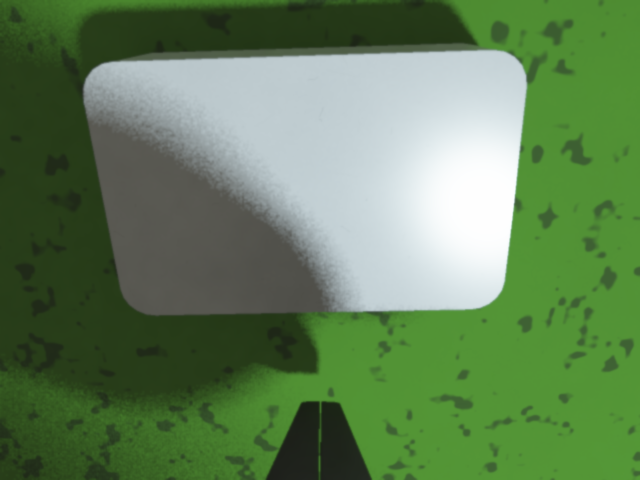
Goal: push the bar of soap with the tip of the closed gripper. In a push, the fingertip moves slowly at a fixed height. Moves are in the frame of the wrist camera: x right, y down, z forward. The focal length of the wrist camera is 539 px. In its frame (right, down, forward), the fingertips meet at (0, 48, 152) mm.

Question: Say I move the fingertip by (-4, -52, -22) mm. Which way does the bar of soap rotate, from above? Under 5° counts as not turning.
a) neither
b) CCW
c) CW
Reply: a

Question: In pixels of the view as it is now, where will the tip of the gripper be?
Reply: (304, 224)

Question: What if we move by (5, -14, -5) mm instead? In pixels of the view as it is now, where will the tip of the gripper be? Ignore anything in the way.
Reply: (337, 365)
